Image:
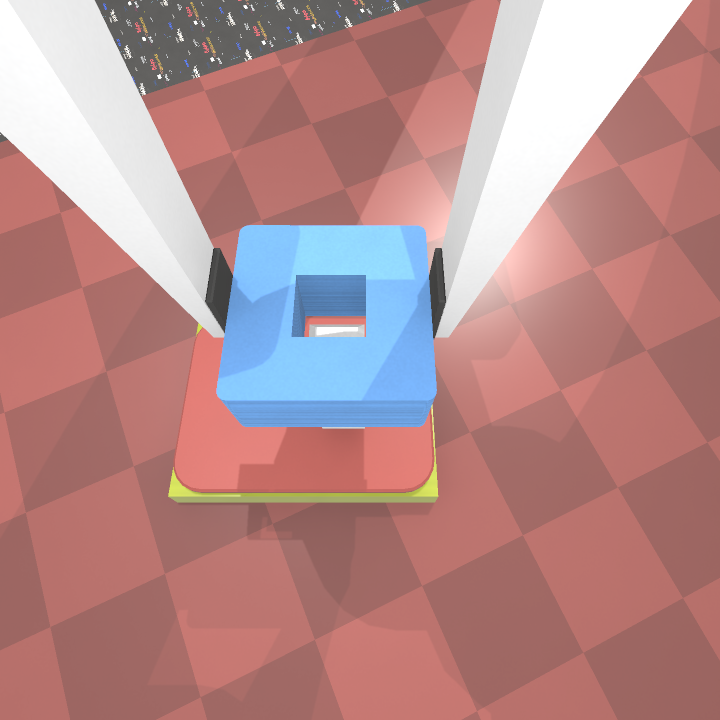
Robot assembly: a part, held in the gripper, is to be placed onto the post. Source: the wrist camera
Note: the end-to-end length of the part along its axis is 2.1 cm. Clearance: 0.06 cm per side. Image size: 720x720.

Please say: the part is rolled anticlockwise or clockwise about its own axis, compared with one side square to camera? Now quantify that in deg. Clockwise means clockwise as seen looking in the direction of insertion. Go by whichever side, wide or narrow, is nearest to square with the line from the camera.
clockwise, 8°
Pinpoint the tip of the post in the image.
(335, 346)
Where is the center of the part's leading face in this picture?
(334, 343)
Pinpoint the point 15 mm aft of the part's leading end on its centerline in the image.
(331, 317)
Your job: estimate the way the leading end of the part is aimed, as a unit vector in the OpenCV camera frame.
[0.00, 0.43, 0.90]
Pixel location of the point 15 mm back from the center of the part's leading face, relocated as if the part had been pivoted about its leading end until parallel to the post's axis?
(331, 317)
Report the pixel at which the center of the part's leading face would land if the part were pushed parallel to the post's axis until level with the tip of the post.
(335, 345)
